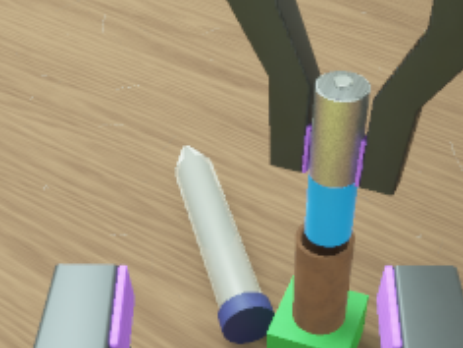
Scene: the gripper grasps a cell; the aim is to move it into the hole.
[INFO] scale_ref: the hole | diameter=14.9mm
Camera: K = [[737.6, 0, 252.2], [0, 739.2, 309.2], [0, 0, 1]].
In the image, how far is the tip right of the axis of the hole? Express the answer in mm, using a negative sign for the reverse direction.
+0.7
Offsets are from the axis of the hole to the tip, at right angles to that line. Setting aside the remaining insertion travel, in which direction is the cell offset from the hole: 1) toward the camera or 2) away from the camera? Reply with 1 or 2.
1
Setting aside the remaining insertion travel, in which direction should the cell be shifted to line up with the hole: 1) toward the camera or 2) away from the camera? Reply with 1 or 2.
2
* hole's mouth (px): (325, 237)
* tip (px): (328, 231)
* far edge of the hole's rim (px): (326, 220)
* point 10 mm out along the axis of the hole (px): (327, 213)
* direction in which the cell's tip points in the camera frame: [0.00, 0.66, 0.75]
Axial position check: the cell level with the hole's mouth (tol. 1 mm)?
no
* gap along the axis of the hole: 4.6 mm
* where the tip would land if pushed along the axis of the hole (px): (327, 242)
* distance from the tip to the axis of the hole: 2.1 mm
